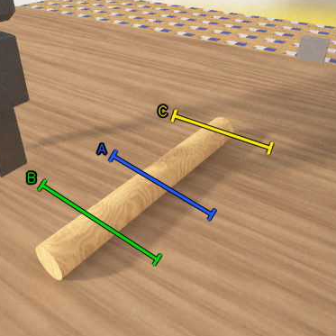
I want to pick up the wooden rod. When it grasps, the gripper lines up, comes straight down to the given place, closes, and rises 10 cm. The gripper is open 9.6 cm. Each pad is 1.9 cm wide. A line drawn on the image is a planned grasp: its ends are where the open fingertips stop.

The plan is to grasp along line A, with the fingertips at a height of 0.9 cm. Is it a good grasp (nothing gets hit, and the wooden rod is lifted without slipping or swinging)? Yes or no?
Yes
